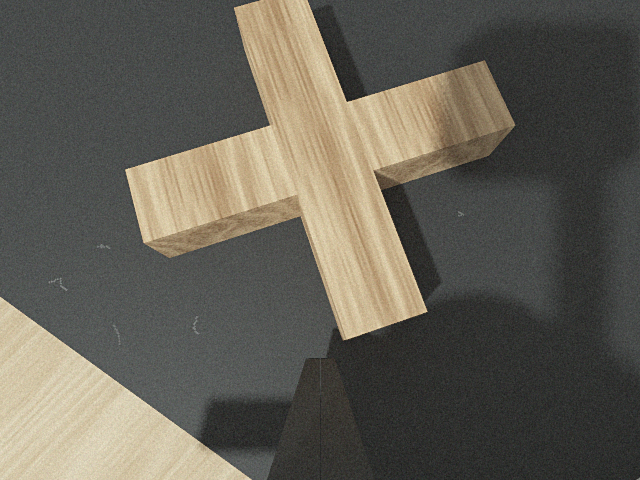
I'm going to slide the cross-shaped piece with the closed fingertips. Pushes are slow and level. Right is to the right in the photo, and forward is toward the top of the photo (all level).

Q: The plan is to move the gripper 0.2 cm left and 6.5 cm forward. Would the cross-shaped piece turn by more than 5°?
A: No.

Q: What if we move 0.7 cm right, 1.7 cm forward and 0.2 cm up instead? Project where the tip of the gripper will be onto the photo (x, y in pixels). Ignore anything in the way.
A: [346, 301]

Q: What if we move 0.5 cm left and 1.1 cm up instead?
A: [300, 369]
